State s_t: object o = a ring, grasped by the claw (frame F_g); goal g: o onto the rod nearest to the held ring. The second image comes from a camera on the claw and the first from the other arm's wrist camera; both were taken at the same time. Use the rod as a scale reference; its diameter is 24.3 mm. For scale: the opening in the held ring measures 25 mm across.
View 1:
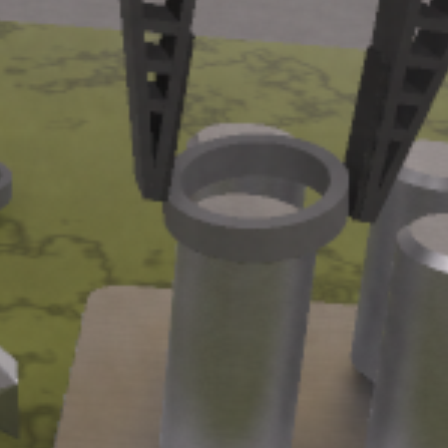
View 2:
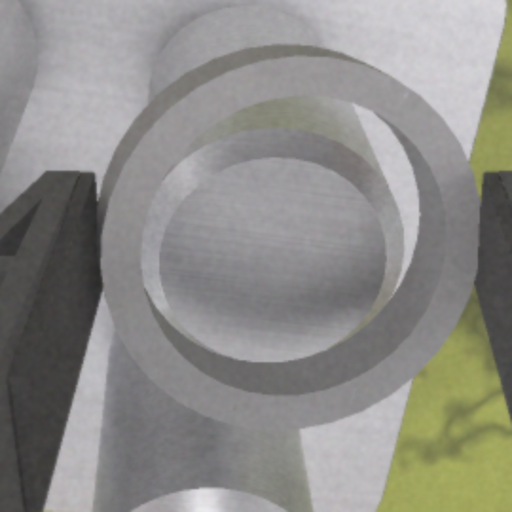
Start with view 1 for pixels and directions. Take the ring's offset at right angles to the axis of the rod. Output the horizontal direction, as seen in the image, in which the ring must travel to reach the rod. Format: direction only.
left
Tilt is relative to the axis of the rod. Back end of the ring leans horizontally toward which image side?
Left
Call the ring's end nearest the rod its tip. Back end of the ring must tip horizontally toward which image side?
Right
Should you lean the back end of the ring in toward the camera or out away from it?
away
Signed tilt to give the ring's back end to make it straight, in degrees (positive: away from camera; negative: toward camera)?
+9°
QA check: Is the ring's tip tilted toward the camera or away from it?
The tip is tilted 9° away from the camera.
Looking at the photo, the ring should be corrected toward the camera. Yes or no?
No
